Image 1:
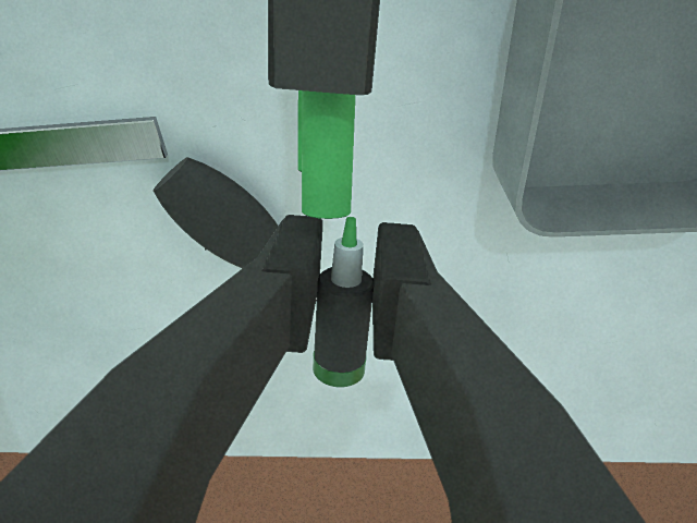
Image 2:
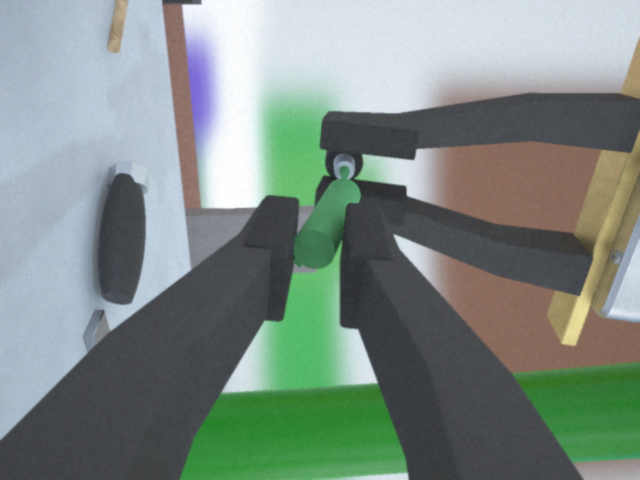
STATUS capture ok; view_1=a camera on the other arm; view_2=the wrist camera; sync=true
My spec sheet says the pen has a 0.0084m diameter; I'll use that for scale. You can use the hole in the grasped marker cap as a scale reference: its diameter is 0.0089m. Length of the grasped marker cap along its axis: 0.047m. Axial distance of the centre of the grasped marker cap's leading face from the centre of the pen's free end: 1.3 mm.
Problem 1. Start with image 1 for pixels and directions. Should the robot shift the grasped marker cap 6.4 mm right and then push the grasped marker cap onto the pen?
Not yet. Tilt the grasped marker cap's rear end 10.9° towards the camera, pivoting on its leading end. Then make that move, and slide it straight on.
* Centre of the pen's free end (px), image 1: (351, 218)
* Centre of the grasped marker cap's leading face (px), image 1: (326, 212)
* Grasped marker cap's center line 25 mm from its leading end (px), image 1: (328, 110)
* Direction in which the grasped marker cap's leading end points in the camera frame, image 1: [-0.04, 0.94, 0.33]
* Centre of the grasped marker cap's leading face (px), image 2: (343, 194)
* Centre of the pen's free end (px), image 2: (344, 176)
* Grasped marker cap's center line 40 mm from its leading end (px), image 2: (319, 239)
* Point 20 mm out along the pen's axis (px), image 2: (345, 193)
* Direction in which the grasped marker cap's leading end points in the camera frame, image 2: [0.23, -0.41, 0.88]
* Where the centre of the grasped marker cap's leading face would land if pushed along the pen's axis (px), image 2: (343, 193)
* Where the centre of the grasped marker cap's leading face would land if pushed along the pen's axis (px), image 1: (325, 217)

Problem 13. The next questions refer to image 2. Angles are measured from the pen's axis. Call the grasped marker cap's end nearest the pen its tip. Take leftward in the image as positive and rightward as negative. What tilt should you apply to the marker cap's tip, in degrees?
11.0°

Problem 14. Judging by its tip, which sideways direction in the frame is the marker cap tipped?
Right
